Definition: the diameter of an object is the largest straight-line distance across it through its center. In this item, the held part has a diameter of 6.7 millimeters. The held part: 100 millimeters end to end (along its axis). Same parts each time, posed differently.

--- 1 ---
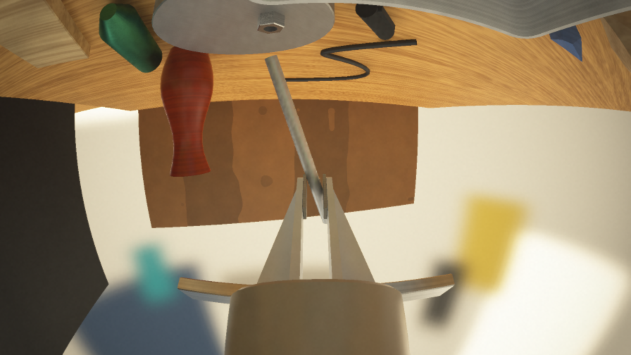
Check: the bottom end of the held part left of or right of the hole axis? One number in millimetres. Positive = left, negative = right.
0
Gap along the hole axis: 15 mm

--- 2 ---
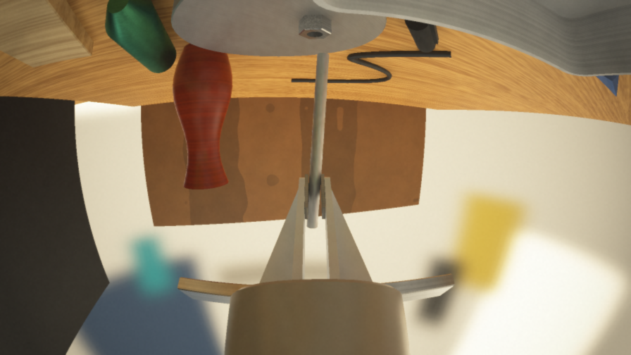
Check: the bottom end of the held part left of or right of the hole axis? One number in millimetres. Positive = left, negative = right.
-4
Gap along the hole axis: 1 mm

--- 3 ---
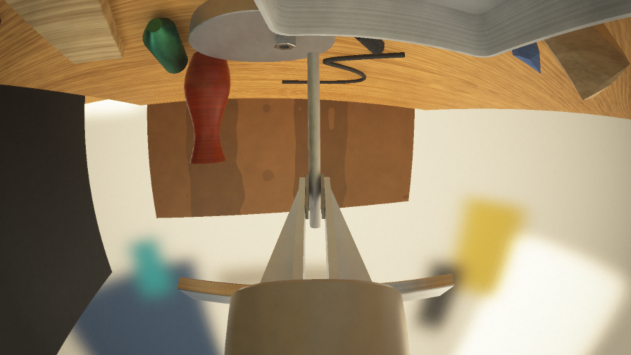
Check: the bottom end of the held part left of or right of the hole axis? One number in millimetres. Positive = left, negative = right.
-17
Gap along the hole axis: 12 mm

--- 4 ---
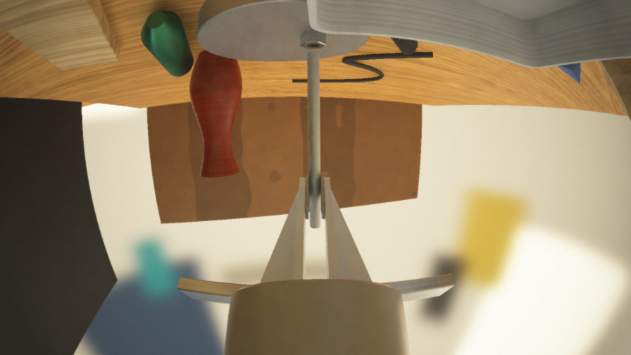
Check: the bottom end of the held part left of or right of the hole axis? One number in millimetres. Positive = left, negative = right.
0
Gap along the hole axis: 5 mm

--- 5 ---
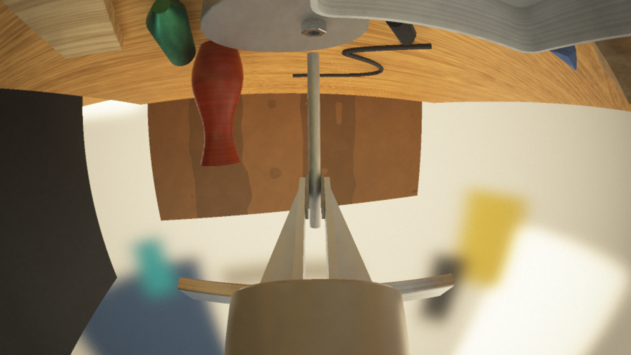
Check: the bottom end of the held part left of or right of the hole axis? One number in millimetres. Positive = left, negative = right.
0
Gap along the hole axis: 14 mm

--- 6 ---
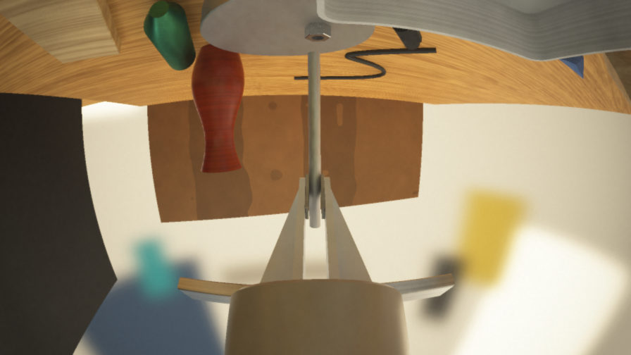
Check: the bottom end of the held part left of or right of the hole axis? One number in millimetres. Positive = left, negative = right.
2
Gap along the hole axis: 9 mm

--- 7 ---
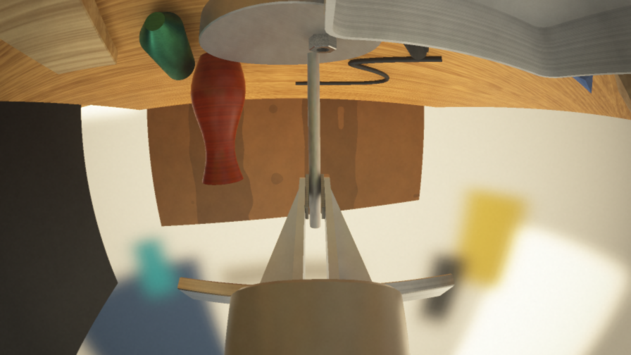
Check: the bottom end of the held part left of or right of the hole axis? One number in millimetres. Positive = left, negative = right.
5
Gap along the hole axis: 0 mm

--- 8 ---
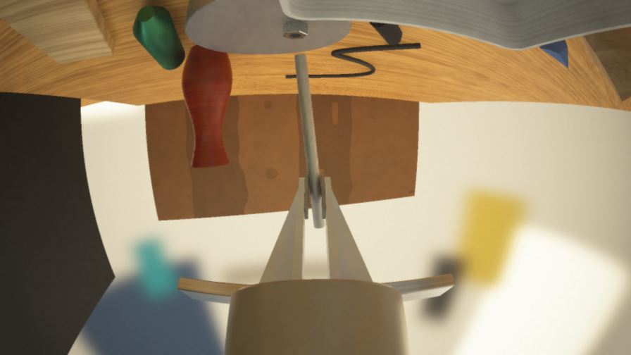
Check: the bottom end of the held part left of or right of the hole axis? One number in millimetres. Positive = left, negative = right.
-3
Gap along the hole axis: 13 mm
